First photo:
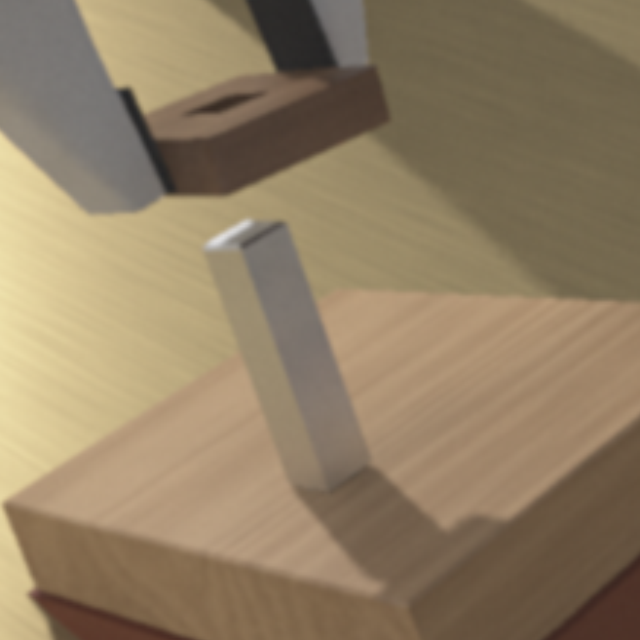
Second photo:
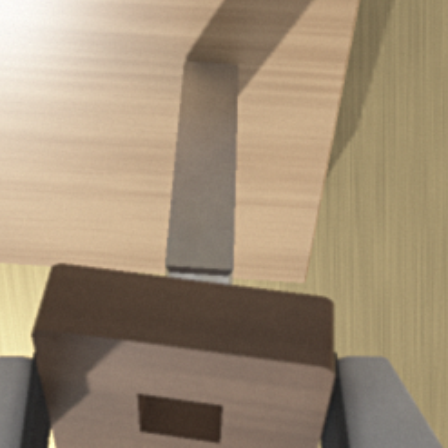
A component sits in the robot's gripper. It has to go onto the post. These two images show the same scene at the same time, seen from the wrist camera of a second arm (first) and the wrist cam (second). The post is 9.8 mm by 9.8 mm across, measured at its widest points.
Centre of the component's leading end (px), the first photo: (240, 159)
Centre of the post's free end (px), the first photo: (242, 232)
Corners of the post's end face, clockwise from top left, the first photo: (206, 243), (246, 220), (279, 220), (239, 244)
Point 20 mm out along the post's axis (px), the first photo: (199, 112)
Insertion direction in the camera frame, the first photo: [0.33, 0.92, 0.19]
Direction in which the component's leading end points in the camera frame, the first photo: [0.27, 0.95, 0.17]
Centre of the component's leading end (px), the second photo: (189, 351)
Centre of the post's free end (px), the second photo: (198, 290)
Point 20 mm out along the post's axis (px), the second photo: (189, 433)
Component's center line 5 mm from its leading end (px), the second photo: (184, 388)
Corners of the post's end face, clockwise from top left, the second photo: (169, 272), (228, 276), (226, 307), (169, 303)
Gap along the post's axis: 11.8 mm
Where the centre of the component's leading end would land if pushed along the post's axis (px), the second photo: (194, 270)
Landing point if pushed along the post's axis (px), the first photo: (266, 230)
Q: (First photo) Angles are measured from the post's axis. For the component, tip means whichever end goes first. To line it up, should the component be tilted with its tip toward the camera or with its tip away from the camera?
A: Tilt it 2° with its tip away from the camera.
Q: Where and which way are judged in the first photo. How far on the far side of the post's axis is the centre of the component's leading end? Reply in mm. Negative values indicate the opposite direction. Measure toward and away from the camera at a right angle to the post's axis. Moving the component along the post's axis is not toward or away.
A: -3.9
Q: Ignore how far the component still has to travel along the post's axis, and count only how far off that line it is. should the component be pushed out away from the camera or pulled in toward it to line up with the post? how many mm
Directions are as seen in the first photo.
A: pushed out away from the camera, 3.9 mm
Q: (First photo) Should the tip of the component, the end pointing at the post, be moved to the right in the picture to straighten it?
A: Yes
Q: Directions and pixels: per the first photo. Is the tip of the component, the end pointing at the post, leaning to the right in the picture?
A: No
